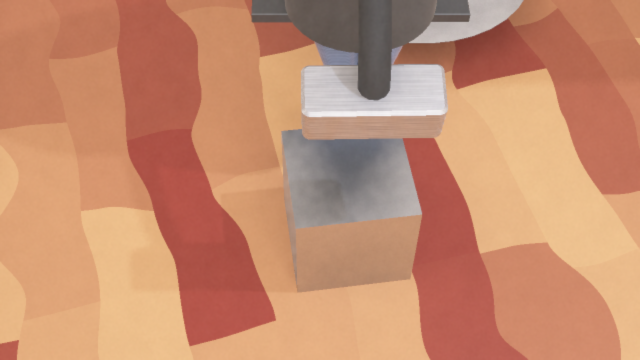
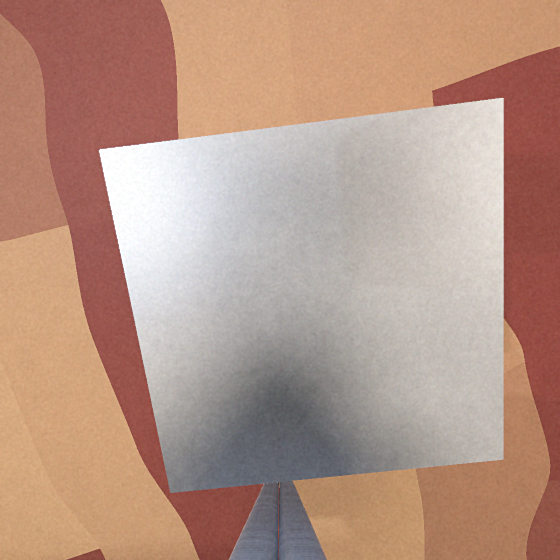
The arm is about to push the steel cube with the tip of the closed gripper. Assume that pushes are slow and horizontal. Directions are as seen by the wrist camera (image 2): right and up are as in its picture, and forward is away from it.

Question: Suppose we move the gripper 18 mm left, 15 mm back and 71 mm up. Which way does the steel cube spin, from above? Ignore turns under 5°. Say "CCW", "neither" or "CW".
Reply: CW
